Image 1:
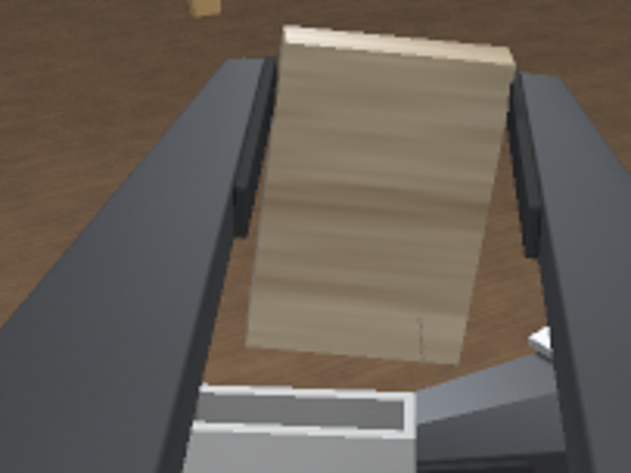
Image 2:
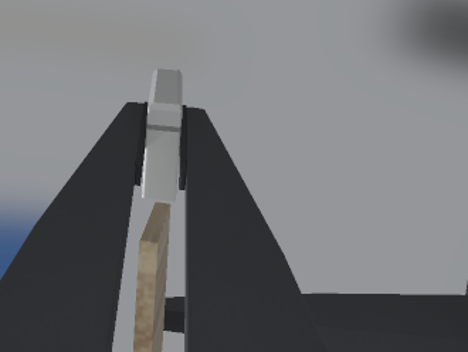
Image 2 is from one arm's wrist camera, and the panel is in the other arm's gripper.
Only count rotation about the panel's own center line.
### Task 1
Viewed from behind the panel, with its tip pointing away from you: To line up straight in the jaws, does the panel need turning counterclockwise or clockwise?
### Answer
clockwise

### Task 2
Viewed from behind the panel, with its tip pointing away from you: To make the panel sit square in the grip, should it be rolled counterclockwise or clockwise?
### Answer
clockwise

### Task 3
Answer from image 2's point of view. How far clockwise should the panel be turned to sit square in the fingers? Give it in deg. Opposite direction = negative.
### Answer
-6
